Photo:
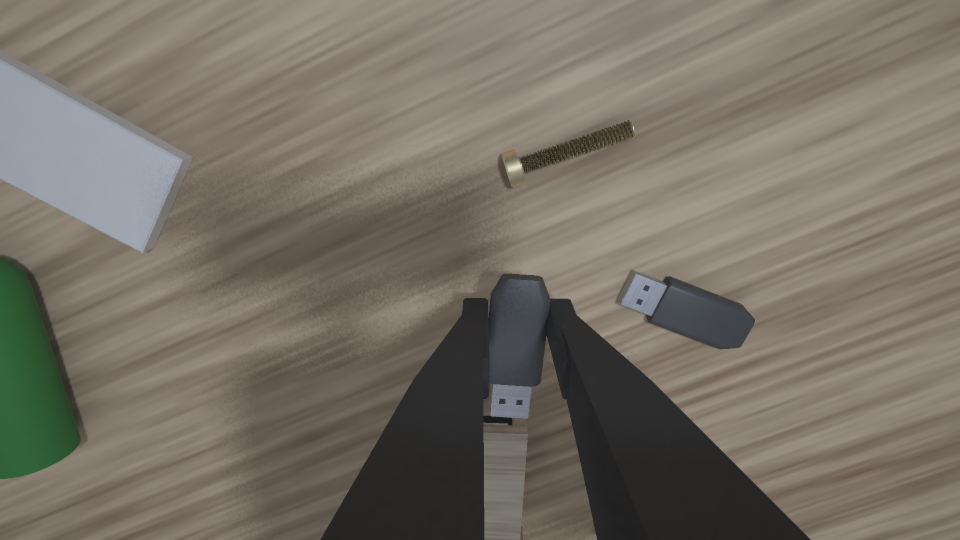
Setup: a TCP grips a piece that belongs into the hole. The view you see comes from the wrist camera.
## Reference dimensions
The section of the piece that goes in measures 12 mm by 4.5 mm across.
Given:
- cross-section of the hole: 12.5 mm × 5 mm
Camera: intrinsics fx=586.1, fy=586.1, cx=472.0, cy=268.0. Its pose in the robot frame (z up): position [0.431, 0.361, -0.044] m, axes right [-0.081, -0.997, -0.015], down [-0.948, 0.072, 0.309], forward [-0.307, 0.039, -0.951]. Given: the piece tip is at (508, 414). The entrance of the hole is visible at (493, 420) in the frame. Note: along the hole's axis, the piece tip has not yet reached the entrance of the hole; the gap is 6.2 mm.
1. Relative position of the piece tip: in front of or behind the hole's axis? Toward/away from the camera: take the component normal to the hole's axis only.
In front
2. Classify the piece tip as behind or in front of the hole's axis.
In front
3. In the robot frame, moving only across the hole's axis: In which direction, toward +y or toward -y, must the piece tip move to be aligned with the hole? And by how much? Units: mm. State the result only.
+y, 5 mm
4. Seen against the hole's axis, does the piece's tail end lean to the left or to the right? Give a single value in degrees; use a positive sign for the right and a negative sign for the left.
+2
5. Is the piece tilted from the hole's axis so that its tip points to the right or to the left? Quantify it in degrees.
Left, 2°
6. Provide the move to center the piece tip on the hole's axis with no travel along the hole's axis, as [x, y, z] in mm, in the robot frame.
[0.5, 4.5, -5.8]
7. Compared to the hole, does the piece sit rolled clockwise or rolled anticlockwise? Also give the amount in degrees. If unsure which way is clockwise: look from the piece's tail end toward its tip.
0°
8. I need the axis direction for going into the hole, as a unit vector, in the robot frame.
[-0.99, 0.11, 0.00]
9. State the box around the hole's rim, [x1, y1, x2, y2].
[474, 415, 512, 425]
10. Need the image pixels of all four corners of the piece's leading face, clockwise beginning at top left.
(489, 409), (527, 411), (528, 419), (490, 416)
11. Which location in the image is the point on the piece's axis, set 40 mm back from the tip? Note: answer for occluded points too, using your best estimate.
(520, 295)
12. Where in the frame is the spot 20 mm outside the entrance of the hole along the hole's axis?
(496, 365)
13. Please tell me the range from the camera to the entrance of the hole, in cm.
19.8 cm
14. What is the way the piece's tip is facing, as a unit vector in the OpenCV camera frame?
[-0.07, 0.95, 0.31]
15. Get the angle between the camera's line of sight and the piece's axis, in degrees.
59°
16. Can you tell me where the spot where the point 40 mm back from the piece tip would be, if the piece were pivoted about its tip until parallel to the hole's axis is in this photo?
(516, 294)
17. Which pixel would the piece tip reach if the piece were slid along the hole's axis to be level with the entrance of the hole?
(507, 431)
